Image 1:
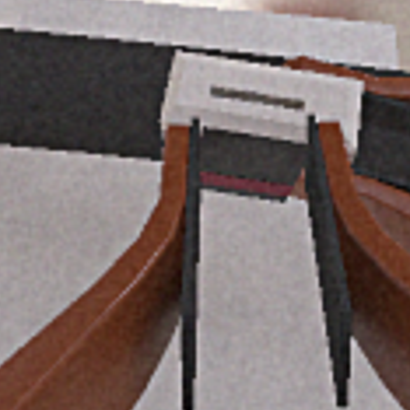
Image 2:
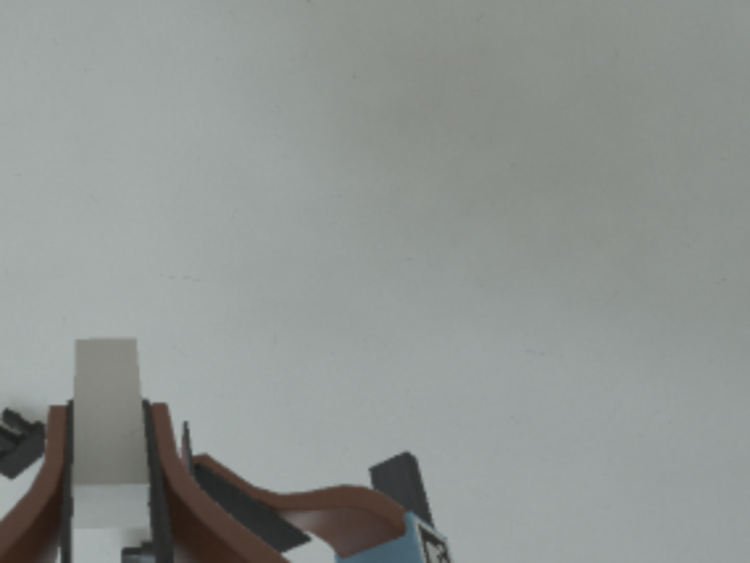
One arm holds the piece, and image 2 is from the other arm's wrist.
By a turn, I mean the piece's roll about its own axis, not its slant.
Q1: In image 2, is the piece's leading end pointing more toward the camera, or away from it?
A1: Toward
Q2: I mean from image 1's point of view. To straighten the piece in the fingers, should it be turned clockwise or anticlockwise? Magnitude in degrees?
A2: 8.9° anticlockwise
